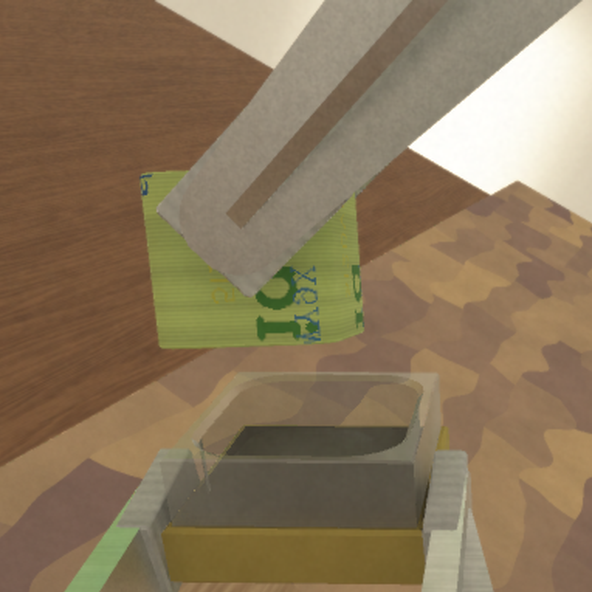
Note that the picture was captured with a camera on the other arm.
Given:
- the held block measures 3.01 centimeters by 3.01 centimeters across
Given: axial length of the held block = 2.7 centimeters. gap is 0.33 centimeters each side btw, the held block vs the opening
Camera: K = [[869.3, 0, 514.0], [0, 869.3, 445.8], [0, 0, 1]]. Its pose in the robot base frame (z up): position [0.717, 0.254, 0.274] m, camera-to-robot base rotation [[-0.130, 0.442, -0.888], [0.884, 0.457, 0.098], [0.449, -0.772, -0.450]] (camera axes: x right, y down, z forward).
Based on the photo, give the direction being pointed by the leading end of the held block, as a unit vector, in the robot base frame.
[0.25, 0.50, -0.83]
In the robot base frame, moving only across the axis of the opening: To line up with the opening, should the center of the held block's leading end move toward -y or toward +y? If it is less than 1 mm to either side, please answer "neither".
+y
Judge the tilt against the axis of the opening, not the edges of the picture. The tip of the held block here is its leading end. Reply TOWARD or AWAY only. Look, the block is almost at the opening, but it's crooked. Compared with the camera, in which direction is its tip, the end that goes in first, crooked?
TOWARD
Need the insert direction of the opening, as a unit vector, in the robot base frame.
[0.02, 0.46, -0.89]
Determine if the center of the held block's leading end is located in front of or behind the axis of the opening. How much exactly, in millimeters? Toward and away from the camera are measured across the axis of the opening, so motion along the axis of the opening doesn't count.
3 mm in front
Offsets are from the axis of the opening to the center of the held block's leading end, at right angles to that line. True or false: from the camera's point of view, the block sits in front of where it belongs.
True
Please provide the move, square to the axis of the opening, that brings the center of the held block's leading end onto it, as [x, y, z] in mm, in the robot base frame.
[-4.9, 4.6, 2.3]
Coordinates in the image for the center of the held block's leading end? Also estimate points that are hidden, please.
(269, 339)
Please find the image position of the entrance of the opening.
(315, 410)
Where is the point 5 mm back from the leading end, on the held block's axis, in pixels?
(266, 310)
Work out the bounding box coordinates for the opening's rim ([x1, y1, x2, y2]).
[183, 375, 423, 453]
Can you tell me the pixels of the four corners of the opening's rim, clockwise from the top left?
(247, 375), (423, 377), (397, 453), (183, 452)
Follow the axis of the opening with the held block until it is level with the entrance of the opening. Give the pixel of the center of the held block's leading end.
(279, 419)
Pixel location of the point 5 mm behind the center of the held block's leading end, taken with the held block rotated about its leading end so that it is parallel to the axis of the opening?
(265, 311)
